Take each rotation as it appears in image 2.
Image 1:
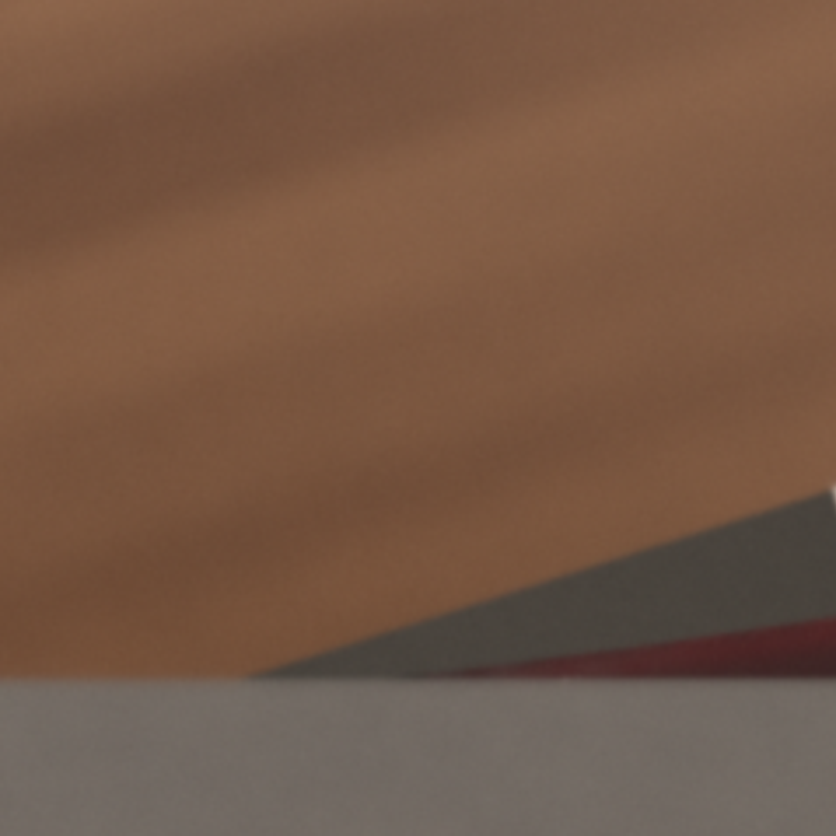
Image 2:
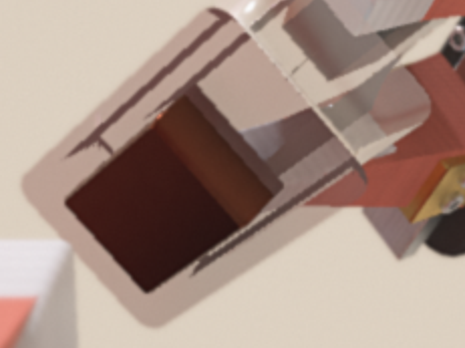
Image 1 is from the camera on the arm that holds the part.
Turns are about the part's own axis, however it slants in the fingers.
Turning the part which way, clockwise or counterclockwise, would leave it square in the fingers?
counterclockwise
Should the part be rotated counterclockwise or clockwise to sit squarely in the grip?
counterclockwise
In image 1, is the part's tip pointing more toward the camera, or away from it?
away
